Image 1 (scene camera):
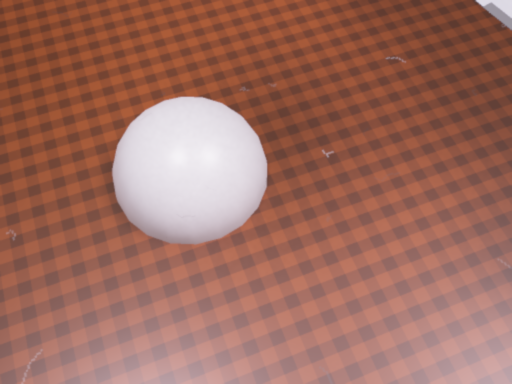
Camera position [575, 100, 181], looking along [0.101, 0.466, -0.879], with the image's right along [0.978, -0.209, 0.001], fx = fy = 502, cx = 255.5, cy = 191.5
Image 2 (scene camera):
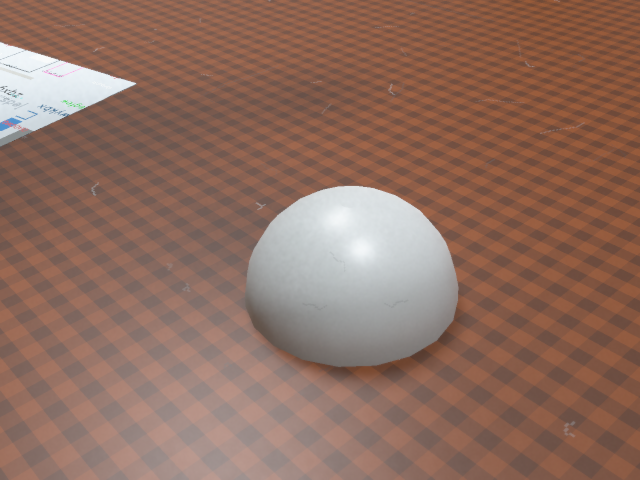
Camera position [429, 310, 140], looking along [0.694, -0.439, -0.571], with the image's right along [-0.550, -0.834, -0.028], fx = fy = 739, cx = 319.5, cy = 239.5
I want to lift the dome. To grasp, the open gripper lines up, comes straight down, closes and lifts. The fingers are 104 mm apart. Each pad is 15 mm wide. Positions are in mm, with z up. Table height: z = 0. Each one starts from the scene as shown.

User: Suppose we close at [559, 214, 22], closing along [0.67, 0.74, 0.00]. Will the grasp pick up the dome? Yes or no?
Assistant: No

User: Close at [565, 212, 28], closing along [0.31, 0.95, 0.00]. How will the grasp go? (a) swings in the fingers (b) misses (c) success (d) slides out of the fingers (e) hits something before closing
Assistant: d
